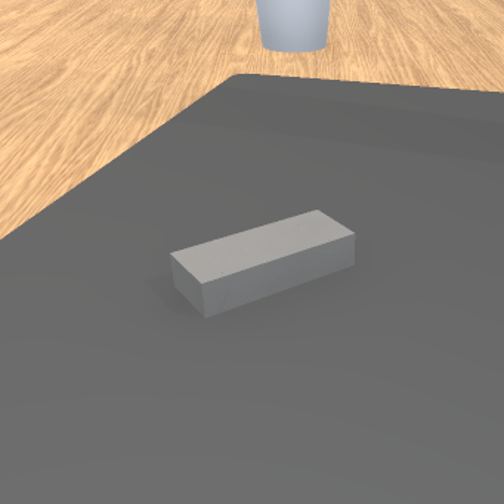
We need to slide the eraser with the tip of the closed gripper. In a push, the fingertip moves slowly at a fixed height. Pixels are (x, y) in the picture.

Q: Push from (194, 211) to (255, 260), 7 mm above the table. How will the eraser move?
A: It slides, and turns counterclockwise by about 25° (seen from above).
